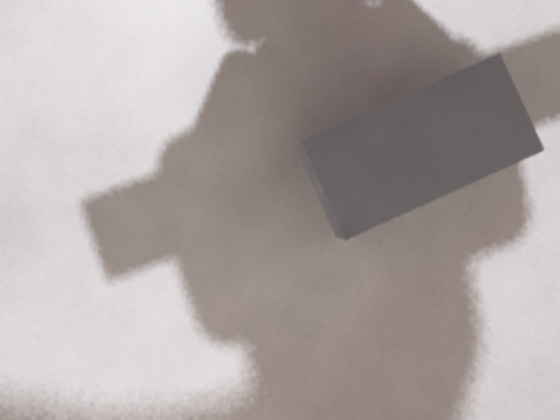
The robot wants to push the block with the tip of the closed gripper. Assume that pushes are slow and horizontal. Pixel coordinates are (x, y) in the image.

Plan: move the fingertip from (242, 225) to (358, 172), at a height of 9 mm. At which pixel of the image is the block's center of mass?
(413, 148)

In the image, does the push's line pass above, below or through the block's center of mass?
Through it

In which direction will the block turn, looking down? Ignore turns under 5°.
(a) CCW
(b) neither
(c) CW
b
